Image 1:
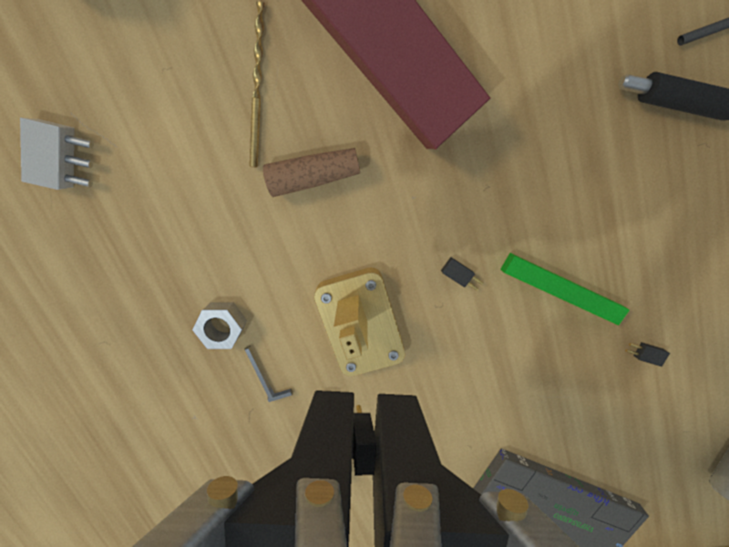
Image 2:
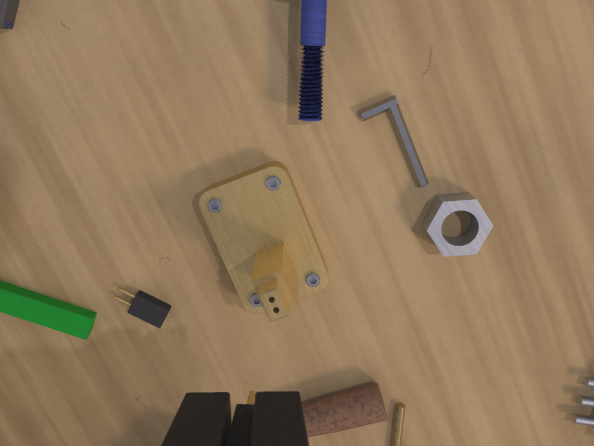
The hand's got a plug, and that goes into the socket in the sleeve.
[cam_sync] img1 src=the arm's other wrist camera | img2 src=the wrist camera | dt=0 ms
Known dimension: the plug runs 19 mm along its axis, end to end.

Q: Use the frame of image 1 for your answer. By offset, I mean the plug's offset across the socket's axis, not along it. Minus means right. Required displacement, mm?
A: 3.3 mm
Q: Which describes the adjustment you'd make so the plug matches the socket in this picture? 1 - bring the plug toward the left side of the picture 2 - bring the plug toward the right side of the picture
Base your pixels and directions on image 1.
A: 1
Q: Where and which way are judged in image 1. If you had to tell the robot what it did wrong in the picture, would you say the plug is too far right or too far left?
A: I'd say it's too far right.
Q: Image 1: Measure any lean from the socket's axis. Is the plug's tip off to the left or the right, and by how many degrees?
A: The left, 5°
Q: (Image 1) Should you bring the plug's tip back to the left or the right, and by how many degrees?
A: The right, 5°
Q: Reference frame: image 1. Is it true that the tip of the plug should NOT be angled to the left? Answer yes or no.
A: yes
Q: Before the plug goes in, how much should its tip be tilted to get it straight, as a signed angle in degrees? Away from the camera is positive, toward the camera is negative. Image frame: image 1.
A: -7°
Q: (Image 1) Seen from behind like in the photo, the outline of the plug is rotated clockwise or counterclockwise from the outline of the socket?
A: clockwise
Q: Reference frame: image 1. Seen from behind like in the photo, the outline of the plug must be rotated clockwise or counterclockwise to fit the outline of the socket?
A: counterclockwise
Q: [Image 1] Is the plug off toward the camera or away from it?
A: toward
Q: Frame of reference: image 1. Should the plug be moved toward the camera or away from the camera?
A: away from the camera
